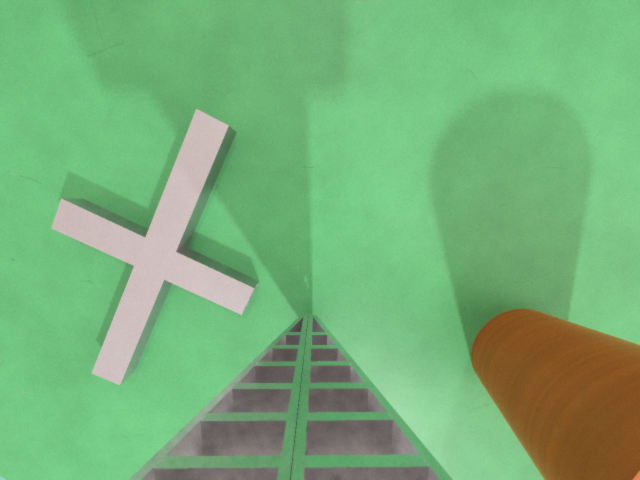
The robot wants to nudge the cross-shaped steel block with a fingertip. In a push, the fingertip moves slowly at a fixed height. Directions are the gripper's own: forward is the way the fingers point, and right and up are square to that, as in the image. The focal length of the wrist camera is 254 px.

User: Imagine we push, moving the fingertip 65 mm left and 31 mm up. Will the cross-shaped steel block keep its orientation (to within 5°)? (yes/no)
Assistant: yes
